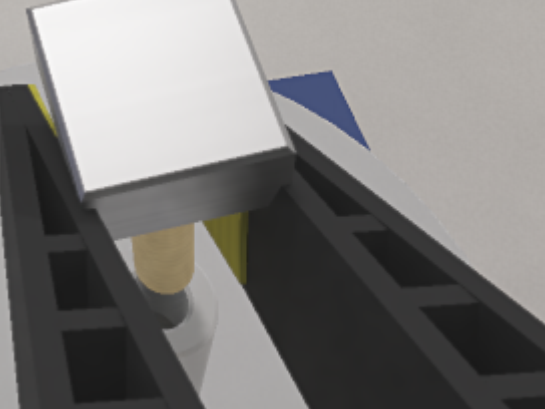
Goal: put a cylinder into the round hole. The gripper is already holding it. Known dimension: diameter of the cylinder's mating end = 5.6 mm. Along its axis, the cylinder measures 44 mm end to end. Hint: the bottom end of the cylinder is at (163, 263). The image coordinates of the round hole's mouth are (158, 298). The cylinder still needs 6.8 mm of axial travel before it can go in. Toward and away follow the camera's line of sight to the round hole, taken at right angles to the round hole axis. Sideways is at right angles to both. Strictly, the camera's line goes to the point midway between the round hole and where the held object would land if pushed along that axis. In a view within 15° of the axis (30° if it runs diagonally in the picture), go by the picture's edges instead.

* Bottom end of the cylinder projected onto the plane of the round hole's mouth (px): (157, 297)
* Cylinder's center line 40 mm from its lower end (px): (154, 96)
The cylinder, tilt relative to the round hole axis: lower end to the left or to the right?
Right
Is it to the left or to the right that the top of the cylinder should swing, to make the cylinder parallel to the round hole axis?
Right
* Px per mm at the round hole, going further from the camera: 9.6
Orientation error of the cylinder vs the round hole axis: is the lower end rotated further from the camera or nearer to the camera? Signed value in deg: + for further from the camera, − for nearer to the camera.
12
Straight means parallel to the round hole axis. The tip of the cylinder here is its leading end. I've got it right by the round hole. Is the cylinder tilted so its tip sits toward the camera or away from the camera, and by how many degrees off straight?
Tip away from the camera, 12°
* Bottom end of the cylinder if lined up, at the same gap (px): (164, 264)
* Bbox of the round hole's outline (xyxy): [127, 269, 189, 327]
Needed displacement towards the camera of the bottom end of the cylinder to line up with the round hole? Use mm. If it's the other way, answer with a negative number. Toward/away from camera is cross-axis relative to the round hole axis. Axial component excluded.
0.1
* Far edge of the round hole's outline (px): (163, 270)
